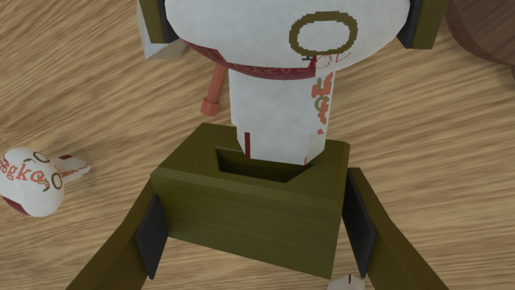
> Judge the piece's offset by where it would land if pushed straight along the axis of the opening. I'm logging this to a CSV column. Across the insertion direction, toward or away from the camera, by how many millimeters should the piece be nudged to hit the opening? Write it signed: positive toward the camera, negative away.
2.7
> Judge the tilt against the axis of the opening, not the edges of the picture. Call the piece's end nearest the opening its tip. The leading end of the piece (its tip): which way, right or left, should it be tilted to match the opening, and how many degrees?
Right, 1.7°
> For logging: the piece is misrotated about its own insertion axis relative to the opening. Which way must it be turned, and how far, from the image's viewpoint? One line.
clockwise 5.9 degrees
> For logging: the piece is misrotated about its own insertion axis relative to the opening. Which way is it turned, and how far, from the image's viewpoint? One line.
counterclockwise 5.9 degrees
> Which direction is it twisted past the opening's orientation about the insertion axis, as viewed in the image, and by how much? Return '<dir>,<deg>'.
counterclockwise,5.9
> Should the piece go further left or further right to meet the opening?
left
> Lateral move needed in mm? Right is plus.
-6.7 mm
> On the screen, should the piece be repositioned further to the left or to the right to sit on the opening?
It should be repositioned further to the left.
